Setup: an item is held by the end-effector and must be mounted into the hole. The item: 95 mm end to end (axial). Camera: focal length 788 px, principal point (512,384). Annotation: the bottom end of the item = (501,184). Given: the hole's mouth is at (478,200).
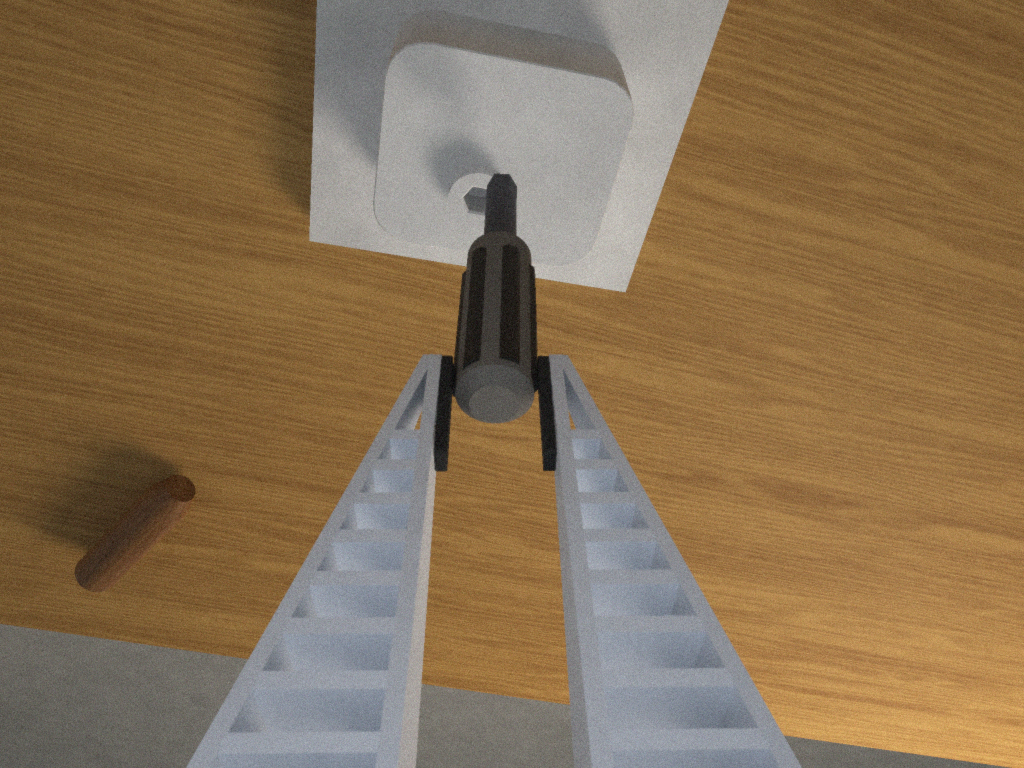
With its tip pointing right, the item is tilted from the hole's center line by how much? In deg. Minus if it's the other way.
+0.8
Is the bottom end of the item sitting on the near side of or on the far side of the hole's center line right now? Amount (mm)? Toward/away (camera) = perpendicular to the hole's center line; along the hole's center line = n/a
9.0 mm to the near side
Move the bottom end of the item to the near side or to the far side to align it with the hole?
Far side
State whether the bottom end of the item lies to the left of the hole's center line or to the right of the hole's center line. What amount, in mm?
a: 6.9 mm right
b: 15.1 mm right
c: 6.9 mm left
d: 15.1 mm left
a
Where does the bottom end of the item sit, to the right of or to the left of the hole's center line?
Right
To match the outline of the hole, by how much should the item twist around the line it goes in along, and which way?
Clockwise, 10.4°.
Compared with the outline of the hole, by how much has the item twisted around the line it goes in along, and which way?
Anticlockwise, 10.4°.
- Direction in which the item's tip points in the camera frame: [0.01, -0.66, 0.75]
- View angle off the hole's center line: 28.5°
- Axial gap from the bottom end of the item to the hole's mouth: 6.5 mm
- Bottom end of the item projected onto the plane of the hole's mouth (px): (501,174)
